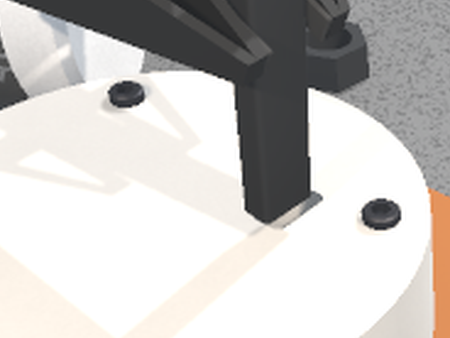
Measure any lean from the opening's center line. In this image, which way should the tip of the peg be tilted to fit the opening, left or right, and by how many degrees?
Right, 4 degrees

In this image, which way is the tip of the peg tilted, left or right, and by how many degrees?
Left, 4 degrees

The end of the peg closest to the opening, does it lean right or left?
It leans left.

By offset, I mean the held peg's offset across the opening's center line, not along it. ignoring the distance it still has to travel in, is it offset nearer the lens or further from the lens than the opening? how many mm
nearer the lens, 4.5 mm

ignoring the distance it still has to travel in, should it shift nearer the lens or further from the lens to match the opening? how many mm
further from the lens, 4.5 mm

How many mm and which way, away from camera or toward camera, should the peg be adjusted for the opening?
4.5 mm away from the camera.

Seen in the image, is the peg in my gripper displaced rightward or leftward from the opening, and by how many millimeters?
Leftward, 1.5 mm

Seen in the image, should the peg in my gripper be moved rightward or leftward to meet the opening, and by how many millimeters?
Rightward, 1.5 mm

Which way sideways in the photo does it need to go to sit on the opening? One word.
right

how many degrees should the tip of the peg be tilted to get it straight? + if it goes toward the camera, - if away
+6°

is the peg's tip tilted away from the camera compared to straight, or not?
yes

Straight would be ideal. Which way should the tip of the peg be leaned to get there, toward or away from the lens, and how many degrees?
Toward the lens, 6°
